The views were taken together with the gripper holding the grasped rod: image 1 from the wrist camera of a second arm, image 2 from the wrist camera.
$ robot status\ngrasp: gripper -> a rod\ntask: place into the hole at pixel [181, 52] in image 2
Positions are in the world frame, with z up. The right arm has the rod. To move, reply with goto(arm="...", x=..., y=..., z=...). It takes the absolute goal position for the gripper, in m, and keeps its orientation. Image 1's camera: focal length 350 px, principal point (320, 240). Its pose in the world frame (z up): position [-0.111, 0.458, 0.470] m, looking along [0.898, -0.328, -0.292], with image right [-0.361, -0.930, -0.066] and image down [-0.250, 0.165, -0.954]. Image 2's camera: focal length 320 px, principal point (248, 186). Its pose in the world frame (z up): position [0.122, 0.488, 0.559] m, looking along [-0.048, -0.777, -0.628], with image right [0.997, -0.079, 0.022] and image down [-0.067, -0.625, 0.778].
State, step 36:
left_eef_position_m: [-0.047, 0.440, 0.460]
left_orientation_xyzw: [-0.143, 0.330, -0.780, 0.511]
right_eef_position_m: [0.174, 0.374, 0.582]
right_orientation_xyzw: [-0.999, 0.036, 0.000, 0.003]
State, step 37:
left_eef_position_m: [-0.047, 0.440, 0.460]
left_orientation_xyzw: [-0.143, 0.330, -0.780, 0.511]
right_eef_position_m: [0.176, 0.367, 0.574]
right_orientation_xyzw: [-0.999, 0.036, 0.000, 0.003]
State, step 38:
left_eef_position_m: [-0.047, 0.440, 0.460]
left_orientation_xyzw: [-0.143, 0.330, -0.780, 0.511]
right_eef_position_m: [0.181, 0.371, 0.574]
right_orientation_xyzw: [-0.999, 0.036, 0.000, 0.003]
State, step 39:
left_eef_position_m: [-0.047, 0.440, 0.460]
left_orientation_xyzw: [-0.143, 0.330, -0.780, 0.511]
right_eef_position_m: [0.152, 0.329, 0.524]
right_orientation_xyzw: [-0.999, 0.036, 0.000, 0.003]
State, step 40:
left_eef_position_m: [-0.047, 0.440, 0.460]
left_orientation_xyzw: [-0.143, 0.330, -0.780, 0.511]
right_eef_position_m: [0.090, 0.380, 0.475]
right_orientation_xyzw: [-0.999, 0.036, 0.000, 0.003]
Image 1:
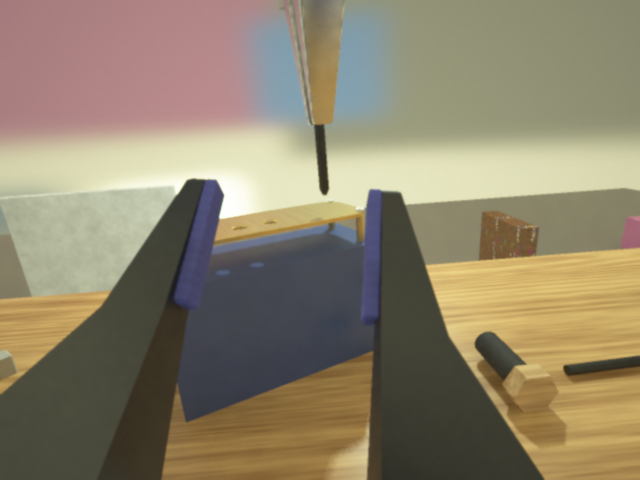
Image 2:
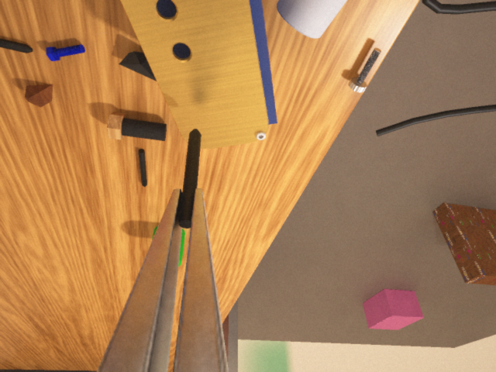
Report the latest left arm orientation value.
[-0.143, 0.330, -0.780, 0.511]

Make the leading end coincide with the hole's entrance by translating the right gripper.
goto(arm="right", x=0.090, y=0.416, z=0.463)
